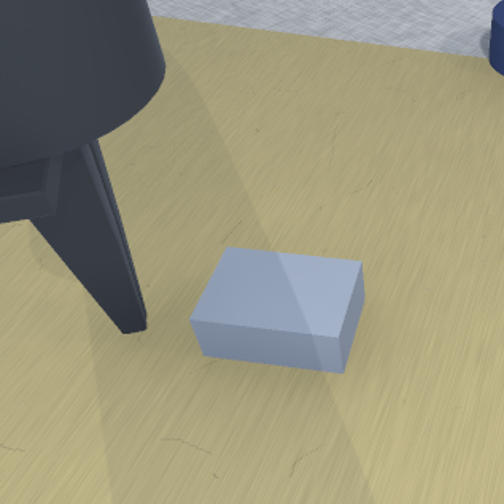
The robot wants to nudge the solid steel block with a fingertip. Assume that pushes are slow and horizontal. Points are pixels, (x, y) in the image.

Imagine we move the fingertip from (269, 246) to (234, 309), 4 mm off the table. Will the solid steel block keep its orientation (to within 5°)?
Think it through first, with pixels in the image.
In the image, it goes mostly down.
The center of mass is at (283, 308). Projected to the push's height, it's at (285, 318).
The push's line passes left of the center of mass.
Pushing down, left of the center of mass, turns it counterclockwise.
Answer: No.
